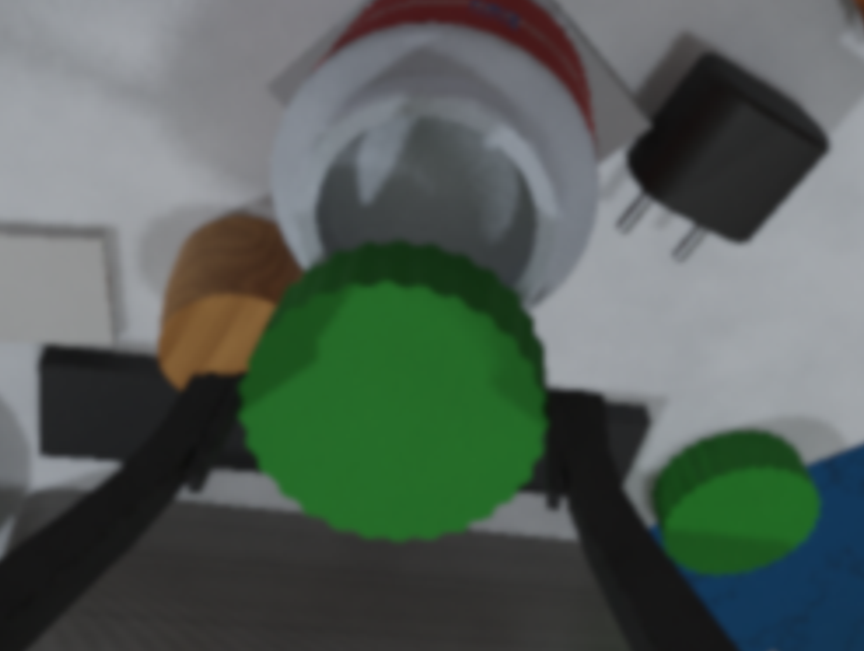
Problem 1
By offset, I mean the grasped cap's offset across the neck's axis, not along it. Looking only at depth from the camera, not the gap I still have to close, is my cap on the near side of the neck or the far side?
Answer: It's on the far side.
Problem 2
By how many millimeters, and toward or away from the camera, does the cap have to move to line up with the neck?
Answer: 29.6 mm toward the camera.
